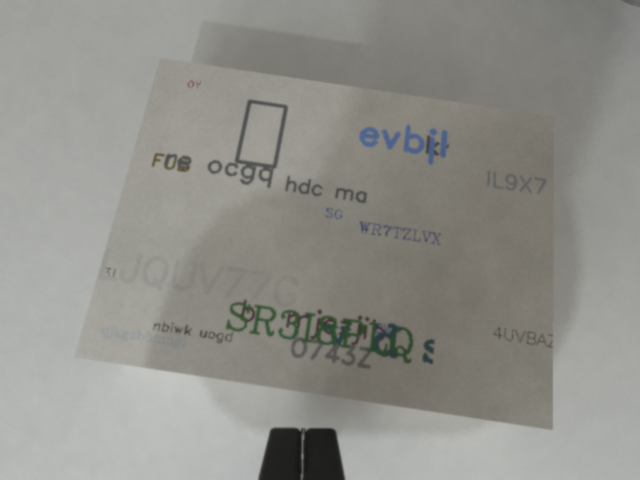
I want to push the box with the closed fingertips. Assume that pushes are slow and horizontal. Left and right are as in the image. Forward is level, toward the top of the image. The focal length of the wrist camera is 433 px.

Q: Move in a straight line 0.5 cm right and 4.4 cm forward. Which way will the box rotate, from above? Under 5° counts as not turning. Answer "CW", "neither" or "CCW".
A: neither

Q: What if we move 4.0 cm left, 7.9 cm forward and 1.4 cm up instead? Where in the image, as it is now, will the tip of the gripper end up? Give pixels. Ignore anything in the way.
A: [184, 200]

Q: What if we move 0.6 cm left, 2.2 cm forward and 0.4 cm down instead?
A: [284, 379]

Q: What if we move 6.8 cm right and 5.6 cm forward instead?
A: [495, 279]

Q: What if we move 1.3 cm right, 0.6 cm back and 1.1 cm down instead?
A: [340, 466]

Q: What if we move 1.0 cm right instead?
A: [333, 453]
